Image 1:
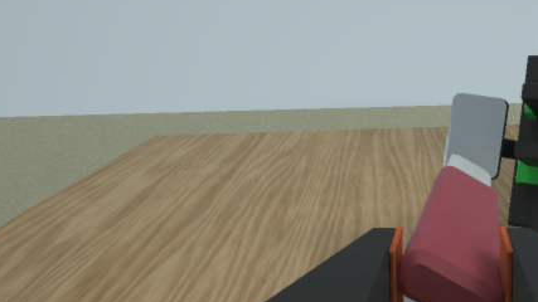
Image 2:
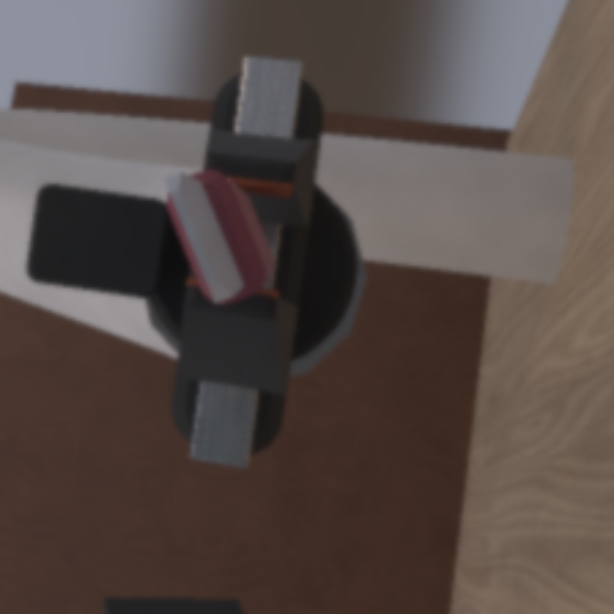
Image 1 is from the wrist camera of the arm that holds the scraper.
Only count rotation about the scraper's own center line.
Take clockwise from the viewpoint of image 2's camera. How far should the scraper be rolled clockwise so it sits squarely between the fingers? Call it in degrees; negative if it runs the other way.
30

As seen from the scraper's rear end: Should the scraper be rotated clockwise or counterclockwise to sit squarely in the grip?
counterclockwise

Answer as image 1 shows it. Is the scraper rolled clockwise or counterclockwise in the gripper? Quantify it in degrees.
clockwise, 30°
